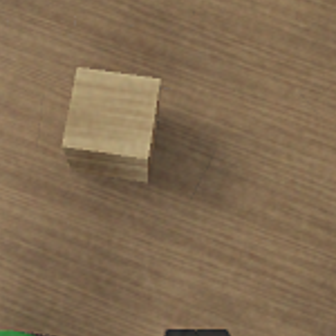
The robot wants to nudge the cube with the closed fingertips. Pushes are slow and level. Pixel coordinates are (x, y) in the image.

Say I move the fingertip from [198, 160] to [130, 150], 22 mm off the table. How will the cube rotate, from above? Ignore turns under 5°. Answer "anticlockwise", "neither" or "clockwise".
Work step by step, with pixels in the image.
In the image, it goes mostly left.
The center of mass is at [114, 127].
The push's line passes below the center of mass.
Pushing left, below the center of mass, turns it clockwise.
Answer: clockwise
